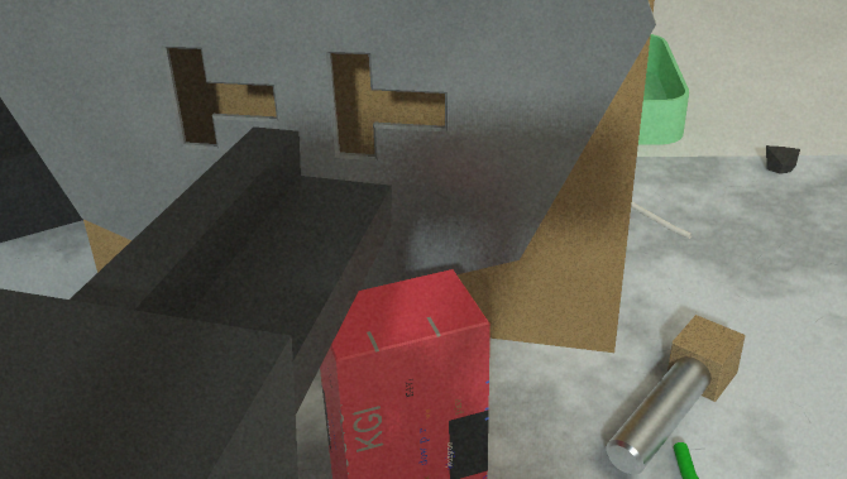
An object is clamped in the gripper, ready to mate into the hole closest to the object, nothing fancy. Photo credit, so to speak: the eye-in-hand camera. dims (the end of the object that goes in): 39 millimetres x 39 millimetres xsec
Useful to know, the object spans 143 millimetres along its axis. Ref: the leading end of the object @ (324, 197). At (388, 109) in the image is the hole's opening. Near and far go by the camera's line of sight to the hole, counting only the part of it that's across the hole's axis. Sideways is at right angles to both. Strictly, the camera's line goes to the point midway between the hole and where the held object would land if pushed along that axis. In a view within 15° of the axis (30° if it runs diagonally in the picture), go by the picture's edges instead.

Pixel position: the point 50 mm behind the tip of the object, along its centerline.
(257, 290)

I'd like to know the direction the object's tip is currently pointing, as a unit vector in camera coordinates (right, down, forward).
[0.28, -0.40, 0.87]

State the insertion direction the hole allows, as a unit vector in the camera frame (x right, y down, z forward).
[0.26, -0.49, 0.83]

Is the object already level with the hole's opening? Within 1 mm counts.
no

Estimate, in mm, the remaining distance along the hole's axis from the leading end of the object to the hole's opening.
68 mm

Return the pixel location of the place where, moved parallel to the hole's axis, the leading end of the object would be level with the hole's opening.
(379, 95)

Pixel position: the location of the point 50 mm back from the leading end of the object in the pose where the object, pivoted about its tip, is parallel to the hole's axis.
(262, 309)

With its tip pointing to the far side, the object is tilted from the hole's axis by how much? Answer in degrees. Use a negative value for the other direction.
+5

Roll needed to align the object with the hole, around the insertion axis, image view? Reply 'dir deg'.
ccw 2

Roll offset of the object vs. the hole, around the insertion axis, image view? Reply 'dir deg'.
cw 2

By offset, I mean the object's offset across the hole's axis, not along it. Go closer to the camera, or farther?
Farther.

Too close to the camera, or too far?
Too close.

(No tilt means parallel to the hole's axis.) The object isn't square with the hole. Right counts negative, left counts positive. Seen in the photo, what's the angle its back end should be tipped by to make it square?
-3°

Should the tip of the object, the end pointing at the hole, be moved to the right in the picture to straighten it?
No
